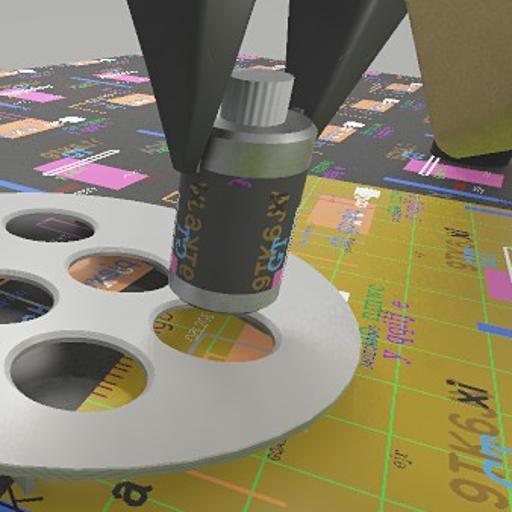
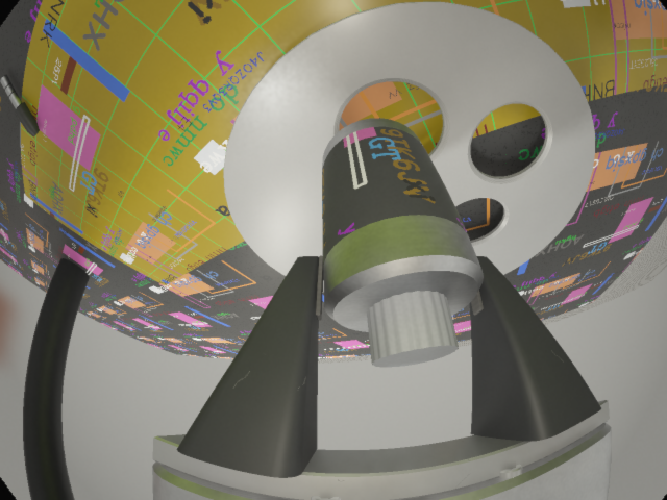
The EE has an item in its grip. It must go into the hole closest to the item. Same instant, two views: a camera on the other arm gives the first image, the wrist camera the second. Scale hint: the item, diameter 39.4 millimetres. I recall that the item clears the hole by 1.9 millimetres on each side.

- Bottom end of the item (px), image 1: (221, 289)
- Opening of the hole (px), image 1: (214, 327)
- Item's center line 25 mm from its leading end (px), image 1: (233, 224)
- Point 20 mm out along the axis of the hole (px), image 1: (224, 275)
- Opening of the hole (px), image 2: (393, 133)
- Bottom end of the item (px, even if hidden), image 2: (373, 161)
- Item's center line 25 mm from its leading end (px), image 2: (385, 206)
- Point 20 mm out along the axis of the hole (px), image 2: (402, 161)
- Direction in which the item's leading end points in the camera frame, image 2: [-0.05, -0.81, 0.58]
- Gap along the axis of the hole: 10 mm
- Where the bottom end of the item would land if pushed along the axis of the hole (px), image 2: (371, 148)
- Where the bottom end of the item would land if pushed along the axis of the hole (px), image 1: (216, 313)
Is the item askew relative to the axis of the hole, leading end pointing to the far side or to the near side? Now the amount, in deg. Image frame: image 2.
1 degree to the far side
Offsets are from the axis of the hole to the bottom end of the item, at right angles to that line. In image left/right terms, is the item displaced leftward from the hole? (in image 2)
Yes
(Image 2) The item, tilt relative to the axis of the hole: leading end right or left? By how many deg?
4 degrees left
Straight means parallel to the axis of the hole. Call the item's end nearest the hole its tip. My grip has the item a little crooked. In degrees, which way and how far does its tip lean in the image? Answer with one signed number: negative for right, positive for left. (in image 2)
4°
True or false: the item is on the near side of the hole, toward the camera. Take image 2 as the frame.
False
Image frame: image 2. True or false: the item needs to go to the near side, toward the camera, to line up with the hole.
True
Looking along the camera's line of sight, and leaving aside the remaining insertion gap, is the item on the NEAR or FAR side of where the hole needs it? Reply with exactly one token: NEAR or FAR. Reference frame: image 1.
FAR
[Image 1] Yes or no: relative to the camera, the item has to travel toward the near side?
Yes
